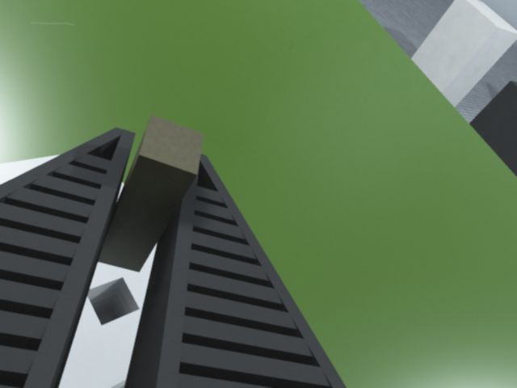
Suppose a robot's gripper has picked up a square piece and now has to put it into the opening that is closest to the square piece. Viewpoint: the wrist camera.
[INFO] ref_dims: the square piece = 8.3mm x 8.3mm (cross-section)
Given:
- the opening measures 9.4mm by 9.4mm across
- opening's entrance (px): [112, 300]
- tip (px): [123, 248]
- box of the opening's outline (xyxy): [84, 277, 139, 325]
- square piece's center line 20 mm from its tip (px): [150, 192]
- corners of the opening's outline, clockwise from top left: [84, 291], [122, 277], [139, 309], [101, 325]
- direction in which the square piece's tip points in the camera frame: [-0.45, 0.55, 0.70]
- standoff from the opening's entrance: 23.0 mm
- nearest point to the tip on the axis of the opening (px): [131, 246]
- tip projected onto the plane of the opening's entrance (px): [105, 302]
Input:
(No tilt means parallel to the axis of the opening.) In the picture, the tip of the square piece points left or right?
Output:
left
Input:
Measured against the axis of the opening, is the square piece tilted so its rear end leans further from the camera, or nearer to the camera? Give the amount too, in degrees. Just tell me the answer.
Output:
nearer, 5 degrees
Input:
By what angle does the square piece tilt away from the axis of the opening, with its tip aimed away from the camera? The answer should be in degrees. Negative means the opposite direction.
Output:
5
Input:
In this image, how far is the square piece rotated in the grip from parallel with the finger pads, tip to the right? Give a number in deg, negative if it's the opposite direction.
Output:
-4
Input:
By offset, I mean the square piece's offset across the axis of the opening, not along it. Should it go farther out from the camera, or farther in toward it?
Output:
Farther out from the camera, 1.1 mm.
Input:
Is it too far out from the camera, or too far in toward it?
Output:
Too far in toward the camera, 1.1 mm.
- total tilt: 6 degrees
